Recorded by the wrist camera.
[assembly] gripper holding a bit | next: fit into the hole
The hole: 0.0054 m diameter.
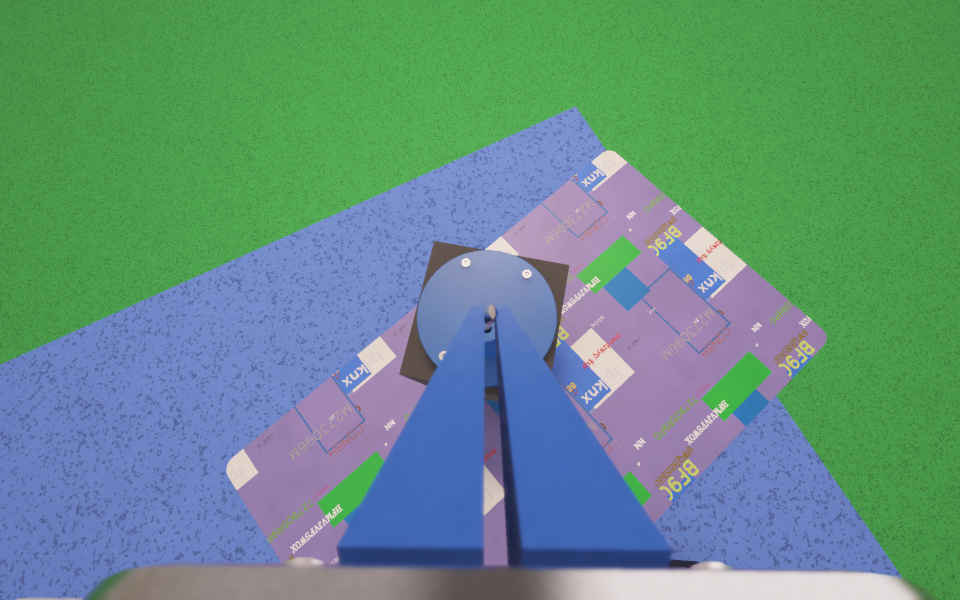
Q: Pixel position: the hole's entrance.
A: [486, 327]
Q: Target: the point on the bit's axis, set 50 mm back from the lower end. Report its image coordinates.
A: [489, 316]
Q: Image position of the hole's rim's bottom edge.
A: [486, 332]
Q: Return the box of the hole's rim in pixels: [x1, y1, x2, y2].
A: [481, 322, 491, 332]
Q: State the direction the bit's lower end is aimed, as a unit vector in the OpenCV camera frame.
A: [-0.01, 0.11, 0.99]
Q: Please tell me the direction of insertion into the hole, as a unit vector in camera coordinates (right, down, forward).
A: [0.04, 0.27, 0.96]
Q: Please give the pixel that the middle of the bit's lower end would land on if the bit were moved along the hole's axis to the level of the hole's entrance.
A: [486, 329]
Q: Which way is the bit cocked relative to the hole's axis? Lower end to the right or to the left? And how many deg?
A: Left, 3°
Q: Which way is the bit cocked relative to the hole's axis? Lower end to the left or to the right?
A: Left
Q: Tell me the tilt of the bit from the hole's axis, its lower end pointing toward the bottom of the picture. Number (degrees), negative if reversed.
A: -9
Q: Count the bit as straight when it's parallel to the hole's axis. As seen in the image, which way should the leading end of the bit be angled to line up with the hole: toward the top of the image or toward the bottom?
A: bottom
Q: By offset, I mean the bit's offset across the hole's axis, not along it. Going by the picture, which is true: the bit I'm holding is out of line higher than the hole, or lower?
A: lower
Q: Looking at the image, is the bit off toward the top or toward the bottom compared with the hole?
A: It's off toward the bottom of the image.
